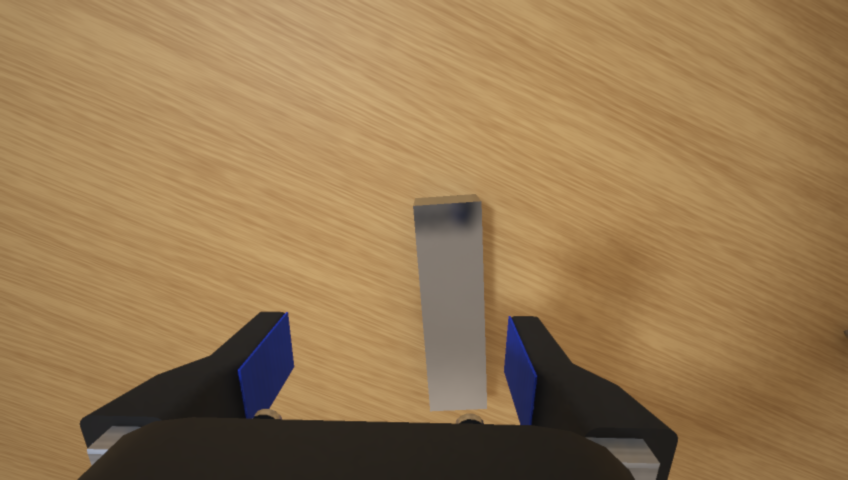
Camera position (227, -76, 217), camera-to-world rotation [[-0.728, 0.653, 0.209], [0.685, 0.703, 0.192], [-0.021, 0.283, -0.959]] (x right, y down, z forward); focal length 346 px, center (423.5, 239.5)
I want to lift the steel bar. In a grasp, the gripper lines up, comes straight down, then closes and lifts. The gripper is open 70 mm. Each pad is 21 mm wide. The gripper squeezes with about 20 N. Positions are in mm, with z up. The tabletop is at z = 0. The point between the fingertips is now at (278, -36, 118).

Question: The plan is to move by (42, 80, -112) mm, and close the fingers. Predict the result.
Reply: It swings in the fingers, since they grip too far from its center of mass.

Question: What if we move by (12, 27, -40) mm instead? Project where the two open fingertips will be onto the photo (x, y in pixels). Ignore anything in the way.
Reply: (352, 344) and (504, 347)

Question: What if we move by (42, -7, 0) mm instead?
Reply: (198, 399) and (398, 404)

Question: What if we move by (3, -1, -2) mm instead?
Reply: (284, 339) and (494, 343)

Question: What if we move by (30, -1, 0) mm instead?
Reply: (233, 391) and (435, 395)

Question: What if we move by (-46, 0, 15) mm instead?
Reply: (384, 267) and (659, 271)

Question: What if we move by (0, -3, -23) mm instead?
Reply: (307, 301) and (488, 305)

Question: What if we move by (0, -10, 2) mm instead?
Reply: (265, 324) and (488, 329)

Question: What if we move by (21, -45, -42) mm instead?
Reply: (219, 245) and (380, 247)
